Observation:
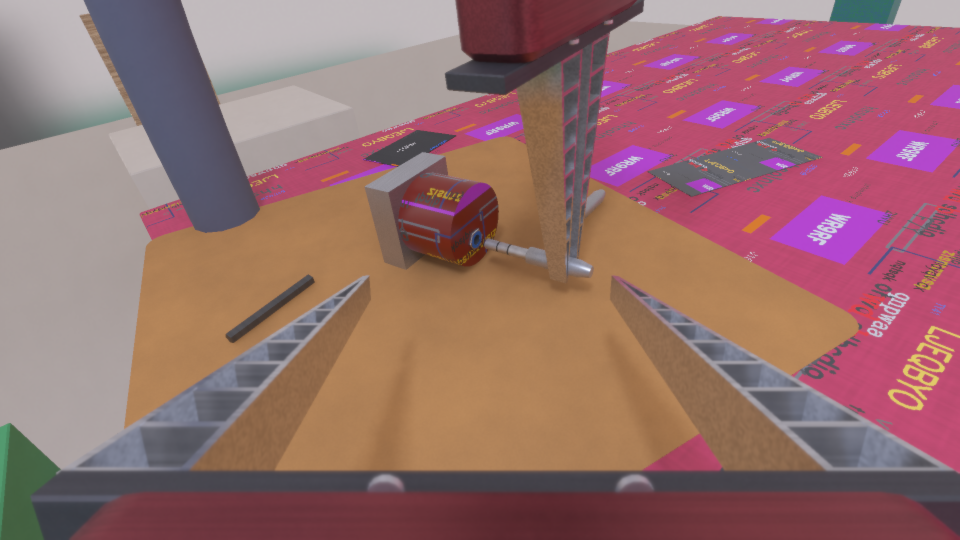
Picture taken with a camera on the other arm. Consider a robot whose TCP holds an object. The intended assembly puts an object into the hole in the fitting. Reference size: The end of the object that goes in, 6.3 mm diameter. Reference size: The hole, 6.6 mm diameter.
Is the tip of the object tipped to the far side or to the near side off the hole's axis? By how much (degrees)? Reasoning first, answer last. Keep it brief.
Tip at [486, 243]
50 mm back along its center line: [561, 263]
If it were straight, that would be at [561, 263]
The difference has a component of 0.0 px to the near side
At about 0.64 px/mm, that's 0.0 / 0.64 = 0.0 mm
Its back end leans asin(0.0 / 50) = 0° that way
Final answer: 0 deg

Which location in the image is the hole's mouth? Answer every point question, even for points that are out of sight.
[476, 239]

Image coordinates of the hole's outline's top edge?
[478, 234]

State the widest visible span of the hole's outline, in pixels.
11 px

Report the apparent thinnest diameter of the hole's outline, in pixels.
6 px

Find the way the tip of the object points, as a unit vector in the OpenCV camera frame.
[-0.83, -0.26, 0.50]

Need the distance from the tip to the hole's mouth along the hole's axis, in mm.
7.0 mm

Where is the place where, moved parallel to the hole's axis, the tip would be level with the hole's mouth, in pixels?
[476, 240]

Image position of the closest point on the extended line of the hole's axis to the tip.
[486, 242]
